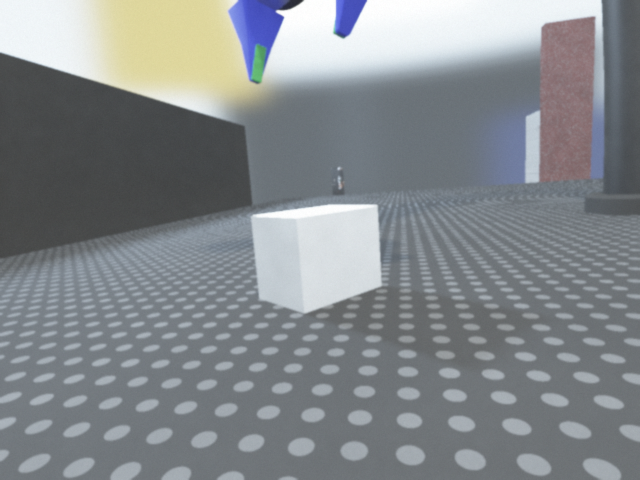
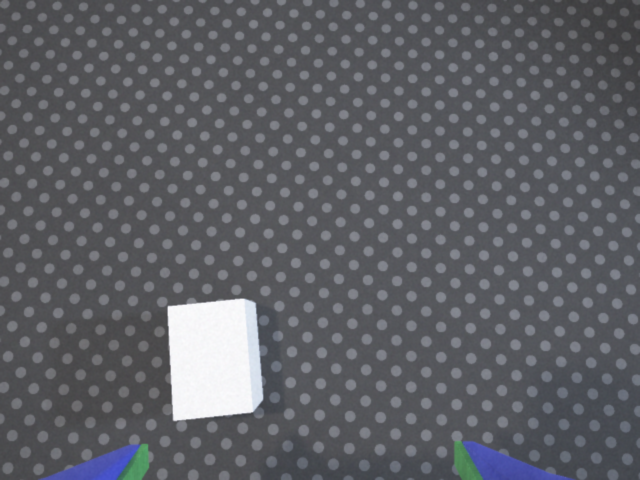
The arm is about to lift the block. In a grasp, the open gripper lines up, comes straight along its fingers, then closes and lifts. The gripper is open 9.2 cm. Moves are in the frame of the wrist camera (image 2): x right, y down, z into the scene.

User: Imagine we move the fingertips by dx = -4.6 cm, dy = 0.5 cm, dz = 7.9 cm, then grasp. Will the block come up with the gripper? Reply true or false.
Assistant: false

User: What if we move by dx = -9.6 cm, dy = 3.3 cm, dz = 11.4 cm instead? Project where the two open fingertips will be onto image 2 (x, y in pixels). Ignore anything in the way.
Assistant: [41, 424] and [215, 423]

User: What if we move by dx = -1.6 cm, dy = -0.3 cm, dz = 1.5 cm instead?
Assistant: [117, 426] and [394, 423]

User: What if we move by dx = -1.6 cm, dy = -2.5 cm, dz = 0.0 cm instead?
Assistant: [96, 372] and [401, 369]

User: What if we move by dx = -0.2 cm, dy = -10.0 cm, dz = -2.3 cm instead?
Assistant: [110, 102] and [470, 99]

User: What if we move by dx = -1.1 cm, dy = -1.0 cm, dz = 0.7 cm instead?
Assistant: [123, 413] and [414, 410]
